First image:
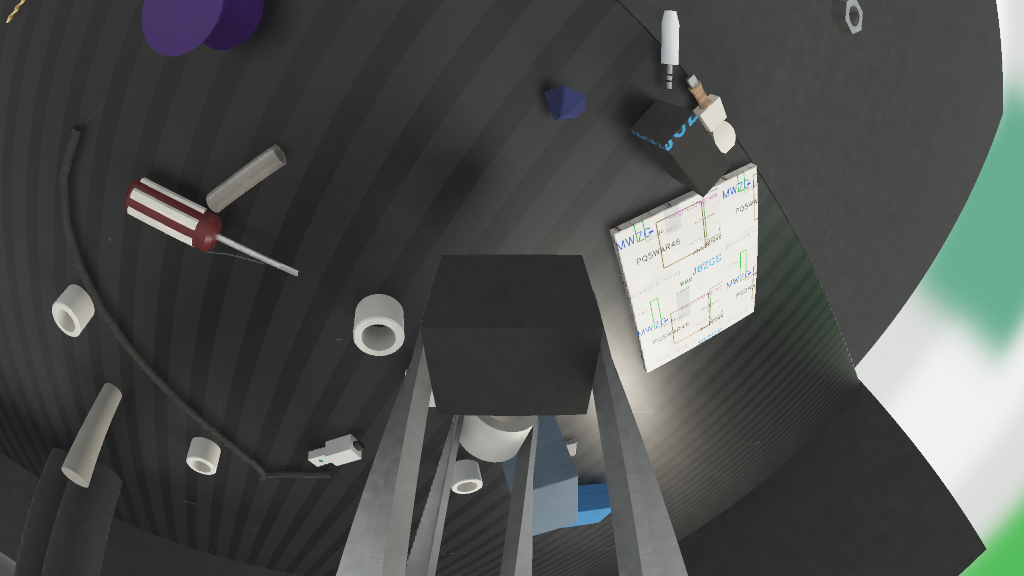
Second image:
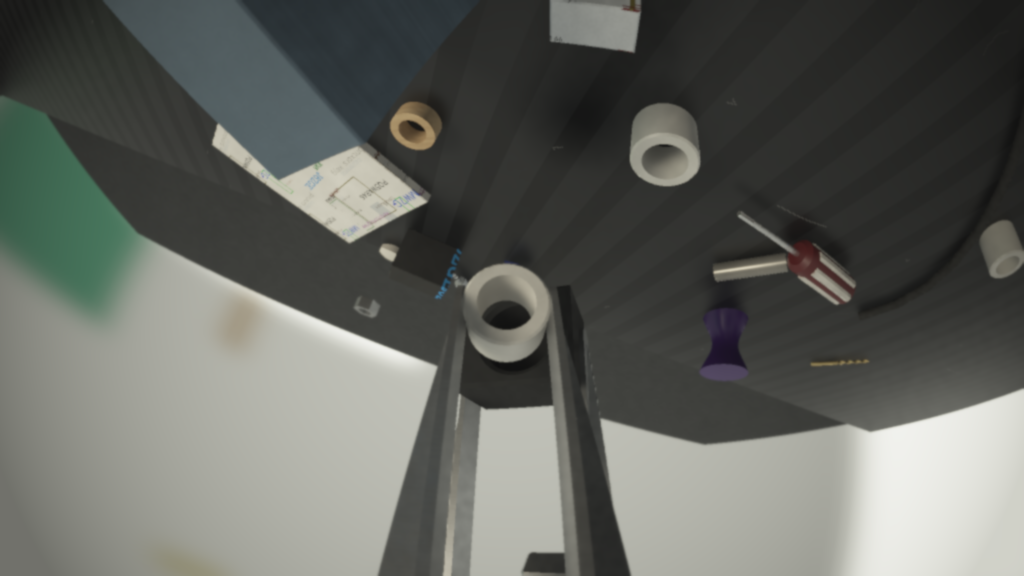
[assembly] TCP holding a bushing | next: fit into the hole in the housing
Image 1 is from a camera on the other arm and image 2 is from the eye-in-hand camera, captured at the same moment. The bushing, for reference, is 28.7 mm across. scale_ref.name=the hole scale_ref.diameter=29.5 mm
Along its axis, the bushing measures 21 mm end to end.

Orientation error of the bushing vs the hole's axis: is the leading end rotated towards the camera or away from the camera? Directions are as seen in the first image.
away
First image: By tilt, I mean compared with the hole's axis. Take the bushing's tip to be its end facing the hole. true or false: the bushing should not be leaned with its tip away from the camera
true
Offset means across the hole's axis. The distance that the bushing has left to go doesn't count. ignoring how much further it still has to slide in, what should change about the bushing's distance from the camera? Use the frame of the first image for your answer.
make it farther
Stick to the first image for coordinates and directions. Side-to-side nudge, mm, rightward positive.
1.2 mm
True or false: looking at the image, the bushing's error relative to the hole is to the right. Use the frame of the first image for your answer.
False
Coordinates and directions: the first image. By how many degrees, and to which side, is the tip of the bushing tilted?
19° to the right
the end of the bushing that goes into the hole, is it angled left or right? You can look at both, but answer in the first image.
right
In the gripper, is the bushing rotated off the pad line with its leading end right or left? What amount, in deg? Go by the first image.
0°
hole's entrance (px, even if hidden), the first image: (506, 375)
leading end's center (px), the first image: (503, 404)
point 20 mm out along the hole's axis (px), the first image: (506, 409)
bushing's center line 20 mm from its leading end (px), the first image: (489, 434)
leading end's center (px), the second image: (506, 324)
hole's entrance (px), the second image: (515, 335)
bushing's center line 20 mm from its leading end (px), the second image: (506, 303)
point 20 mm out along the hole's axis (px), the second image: (498, 314)
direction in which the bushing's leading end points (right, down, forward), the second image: [-0.02, 0.42, 0.91]
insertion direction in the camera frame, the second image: [0.31, 0.48, 0.82]
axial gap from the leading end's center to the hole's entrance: 14.7 mm
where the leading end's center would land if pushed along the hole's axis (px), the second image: (518, 339)
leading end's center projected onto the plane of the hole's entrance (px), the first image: (503, 379)
